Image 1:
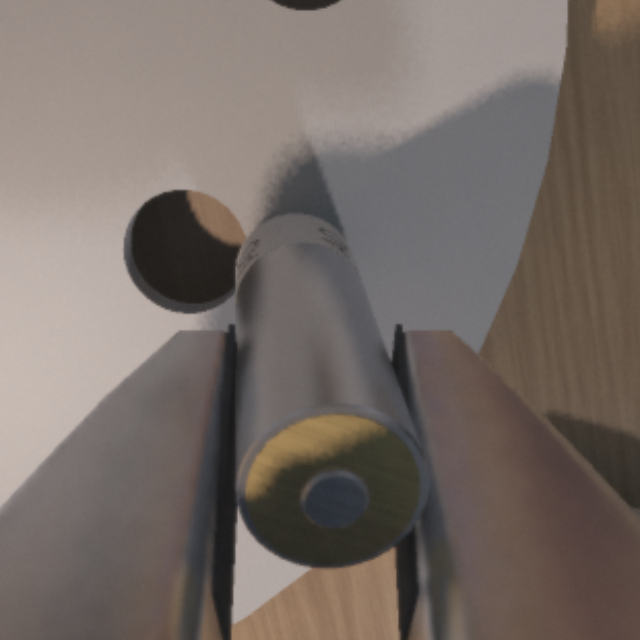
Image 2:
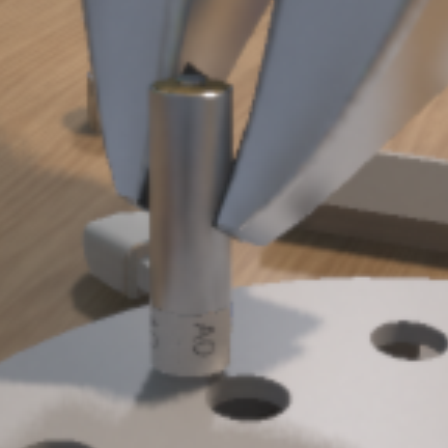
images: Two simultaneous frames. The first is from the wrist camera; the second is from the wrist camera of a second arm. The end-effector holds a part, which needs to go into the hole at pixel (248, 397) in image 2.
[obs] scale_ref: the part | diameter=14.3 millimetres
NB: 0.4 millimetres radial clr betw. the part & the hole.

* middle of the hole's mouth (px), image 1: [185, 253]
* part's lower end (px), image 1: [295, 271]
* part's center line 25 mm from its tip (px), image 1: [309, 355]
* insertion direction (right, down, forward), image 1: [0.00, -0.38, 0.93]
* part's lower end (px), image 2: [190, 362]
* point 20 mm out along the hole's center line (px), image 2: [251, 296]
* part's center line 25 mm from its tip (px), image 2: [190, 229]
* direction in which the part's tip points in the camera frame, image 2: [-0.03, 0.93, 0.35]
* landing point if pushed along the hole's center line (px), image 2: [190, 371]
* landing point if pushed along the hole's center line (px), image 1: [295, 268]
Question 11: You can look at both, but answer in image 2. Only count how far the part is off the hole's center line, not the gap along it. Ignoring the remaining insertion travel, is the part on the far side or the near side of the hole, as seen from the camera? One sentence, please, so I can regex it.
It is on the far side.
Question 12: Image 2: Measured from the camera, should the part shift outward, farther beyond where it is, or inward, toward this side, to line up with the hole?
Inward
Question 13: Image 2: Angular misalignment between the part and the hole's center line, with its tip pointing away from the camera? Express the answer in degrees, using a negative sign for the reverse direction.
-7.2
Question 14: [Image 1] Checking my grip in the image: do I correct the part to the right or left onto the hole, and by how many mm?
Left, 13.3 mm
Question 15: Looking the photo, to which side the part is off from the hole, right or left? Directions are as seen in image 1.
Right
